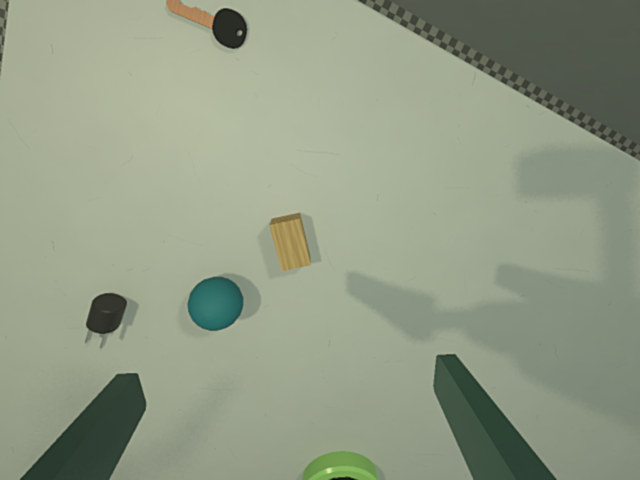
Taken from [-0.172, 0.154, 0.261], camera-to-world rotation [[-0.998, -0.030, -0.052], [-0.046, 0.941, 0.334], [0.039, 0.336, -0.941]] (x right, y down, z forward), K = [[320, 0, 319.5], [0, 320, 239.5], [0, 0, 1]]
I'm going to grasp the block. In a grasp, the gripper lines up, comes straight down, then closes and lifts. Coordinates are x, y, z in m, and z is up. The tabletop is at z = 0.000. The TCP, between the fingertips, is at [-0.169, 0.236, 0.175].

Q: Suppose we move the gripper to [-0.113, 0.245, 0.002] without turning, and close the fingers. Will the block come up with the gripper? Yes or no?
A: No

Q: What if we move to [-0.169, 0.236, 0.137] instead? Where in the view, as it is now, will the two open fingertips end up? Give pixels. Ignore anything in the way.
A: [183, 322] and [403, 310]

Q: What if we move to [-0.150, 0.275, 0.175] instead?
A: [105, 470] and [368, 453]

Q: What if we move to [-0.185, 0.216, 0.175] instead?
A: [183, 340] and [490, 322]

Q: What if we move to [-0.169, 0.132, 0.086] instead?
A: [201, 82] and [401, 74]

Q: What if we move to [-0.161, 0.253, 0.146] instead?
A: [159, 369] and [385, 355]

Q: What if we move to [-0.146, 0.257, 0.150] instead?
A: [121, 382] and [351, 368]
